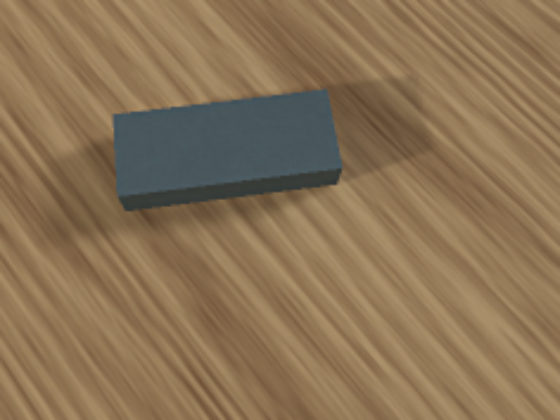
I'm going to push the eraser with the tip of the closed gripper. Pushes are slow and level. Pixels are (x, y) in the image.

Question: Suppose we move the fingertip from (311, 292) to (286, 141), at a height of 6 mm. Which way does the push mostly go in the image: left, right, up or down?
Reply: up

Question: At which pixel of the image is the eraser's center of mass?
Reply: (226, 150)

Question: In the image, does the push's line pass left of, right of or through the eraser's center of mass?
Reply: Right of it

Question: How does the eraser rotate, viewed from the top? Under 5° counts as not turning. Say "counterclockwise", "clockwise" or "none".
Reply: counterclockwise
